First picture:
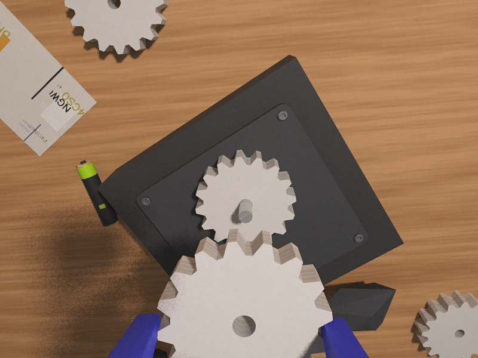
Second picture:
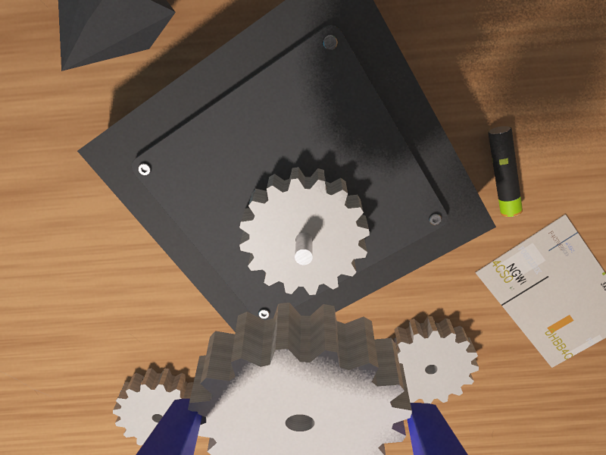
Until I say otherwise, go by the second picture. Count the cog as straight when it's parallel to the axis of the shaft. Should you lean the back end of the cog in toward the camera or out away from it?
toward
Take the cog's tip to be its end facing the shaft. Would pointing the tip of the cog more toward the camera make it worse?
Yes
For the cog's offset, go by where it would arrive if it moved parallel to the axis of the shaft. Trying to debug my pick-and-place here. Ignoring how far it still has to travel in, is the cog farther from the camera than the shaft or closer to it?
Closer
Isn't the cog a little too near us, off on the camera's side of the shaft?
Yes
